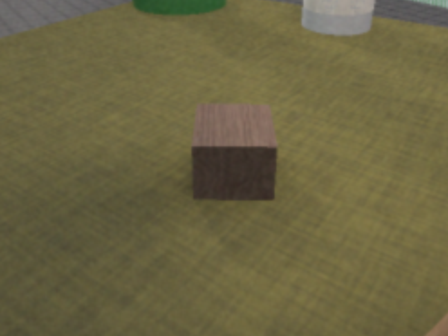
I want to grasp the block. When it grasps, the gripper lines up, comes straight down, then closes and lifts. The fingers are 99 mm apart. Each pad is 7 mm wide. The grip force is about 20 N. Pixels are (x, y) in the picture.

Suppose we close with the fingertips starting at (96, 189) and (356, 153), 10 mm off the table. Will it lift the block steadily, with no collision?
Yes.
